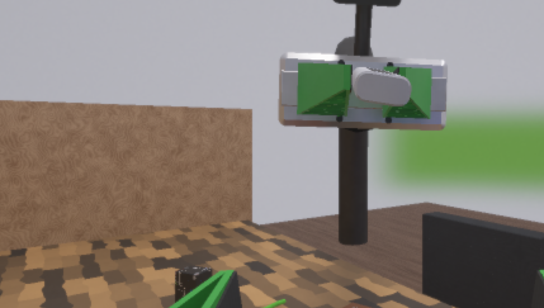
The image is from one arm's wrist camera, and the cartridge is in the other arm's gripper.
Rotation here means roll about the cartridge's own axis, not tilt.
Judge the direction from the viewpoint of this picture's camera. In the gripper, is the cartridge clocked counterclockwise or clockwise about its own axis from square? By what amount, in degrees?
Clockwise, 6.6 deg
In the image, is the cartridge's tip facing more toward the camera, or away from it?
Toward
